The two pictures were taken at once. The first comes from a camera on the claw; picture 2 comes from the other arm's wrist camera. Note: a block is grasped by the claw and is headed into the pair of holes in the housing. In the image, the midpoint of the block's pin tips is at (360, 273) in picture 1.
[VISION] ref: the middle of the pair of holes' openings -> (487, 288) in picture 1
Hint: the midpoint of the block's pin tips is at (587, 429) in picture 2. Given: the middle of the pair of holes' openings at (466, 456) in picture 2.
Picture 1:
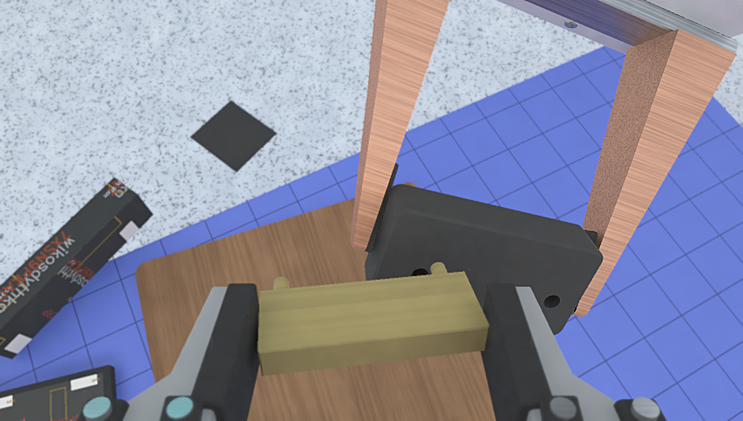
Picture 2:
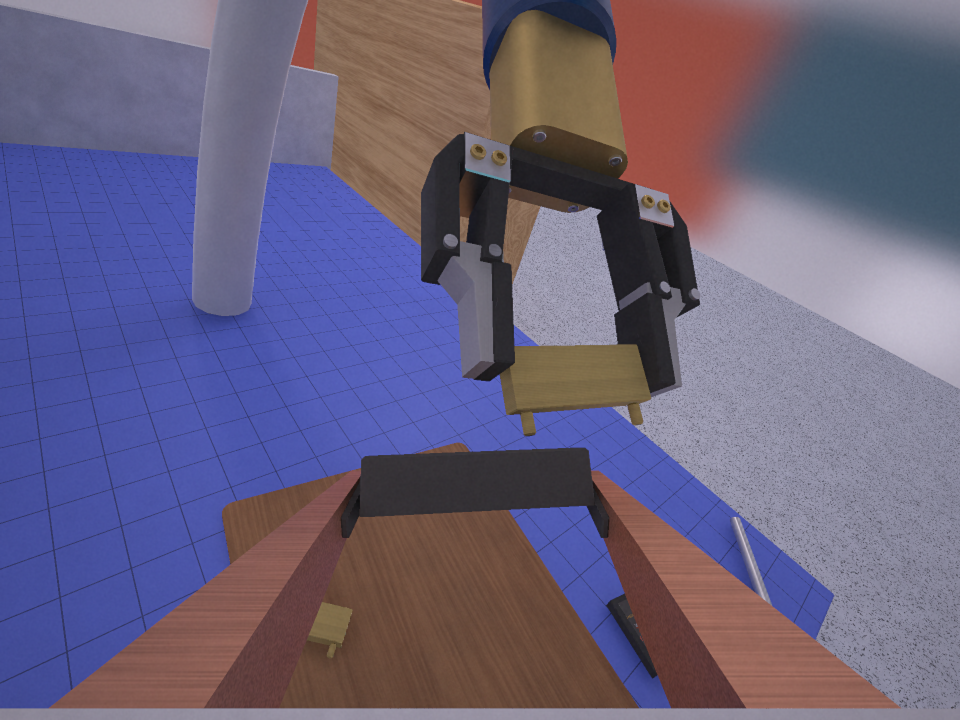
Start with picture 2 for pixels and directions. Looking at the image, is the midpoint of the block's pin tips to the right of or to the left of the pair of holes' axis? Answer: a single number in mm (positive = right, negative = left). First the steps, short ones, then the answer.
Leading end at (587, 429), pair of holes at (466, 456)
Gap along the axis ≈ 7.0 mm
Pushed straight in, it lands at (589, 451)
Its miss has a component of 123.3 px right
Scale that way ≈ 3.07 px/mm
Offset = 123.3 / 3.07 = 40.2 mm
Answer: 40.2
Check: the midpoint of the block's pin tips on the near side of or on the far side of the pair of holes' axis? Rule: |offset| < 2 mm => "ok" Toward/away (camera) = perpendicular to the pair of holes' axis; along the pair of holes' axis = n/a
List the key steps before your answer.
Picture 2: leading end at (587, 429), pair of holes at (466, 456)
Picture 1: leading end at (360, 273), pair of holes at (487, 288)
Let g be the gap along the axis, d the offset away from picture 2's camera, and s the offset to the right in picture 2
s ≈ 40.1 mm
In picture 2 it looks 6.9 mm out along the axis: 1.0 g - 0.07 d + 0.01 s = 6.9
In picture 1 it looks -30.8 mm across the axis (right is positive): -0.77 d - 0.64 s = -30.8
Solving: g = 7.0 mm, d = 6.7 mm
Answer: Far side
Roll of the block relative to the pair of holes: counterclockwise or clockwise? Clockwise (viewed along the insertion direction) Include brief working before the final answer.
Across its leading end, its midline runs from (524, 436) to (642, 424)
Matched to the pair of holes, that would run from (518, 439) to (653, 420)
So it's rolled about 16° counterclockwise
Answer: Counterclockwise
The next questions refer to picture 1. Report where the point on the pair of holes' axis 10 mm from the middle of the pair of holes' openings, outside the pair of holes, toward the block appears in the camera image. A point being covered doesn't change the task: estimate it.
(496, 310)
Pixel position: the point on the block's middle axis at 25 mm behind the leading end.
(374, 339)
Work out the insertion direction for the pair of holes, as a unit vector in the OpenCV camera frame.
[-0.06, -0.50, 0.87]
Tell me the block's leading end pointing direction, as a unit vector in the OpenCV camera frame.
[-0.15, -0.53, 0.83]
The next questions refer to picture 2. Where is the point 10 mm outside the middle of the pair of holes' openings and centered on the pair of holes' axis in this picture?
(465, 425)
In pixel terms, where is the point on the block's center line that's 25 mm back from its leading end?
(571, 359)
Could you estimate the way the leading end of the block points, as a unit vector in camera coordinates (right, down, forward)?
[0.14, 0.94, -0.30]
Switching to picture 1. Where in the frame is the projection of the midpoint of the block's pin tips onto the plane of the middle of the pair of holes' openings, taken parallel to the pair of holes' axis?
(359, 259)
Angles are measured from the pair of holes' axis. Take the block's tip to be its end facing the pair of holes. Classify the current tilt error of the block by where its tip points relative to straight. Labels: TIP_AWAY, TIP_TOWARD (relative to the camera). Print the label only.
TIP_TOWARD
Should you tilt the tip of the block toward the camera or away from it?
away
